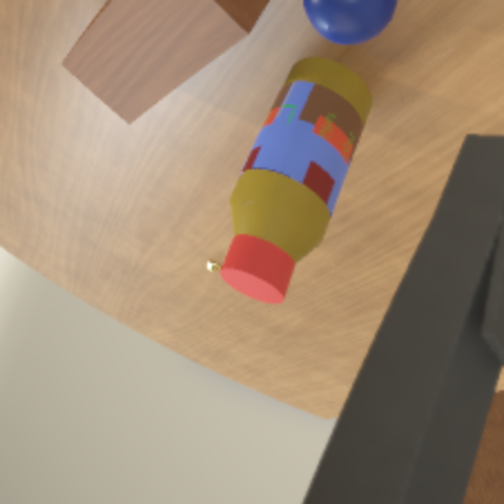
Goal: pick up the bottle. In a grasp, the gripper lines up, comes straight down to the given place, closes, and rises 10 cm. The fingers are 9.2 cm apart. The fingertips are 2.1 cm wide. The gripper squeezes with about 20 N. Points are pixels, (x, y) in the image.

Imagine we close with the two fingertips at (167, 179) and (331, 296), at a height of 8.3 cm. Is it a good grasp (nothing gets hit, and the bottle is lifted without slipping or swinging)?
Yes.
